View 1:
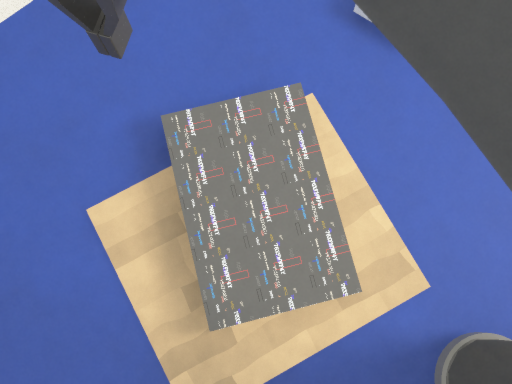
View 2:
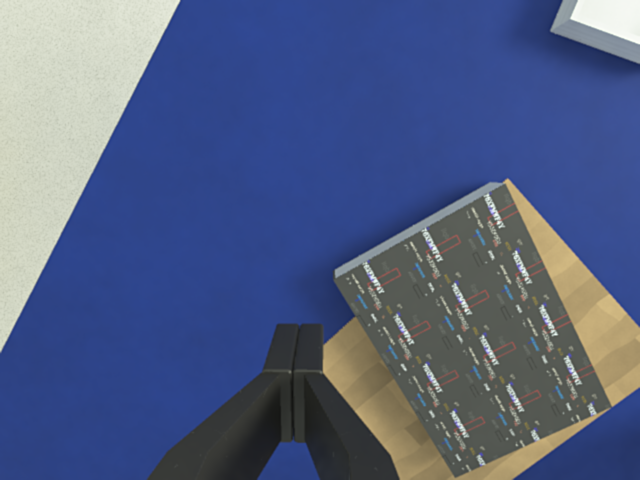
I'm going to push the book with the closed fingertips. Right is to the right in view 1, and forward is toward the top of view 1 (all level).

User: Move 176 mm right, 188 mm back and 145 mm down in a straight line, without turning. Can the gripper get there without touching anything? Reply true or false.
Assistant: false
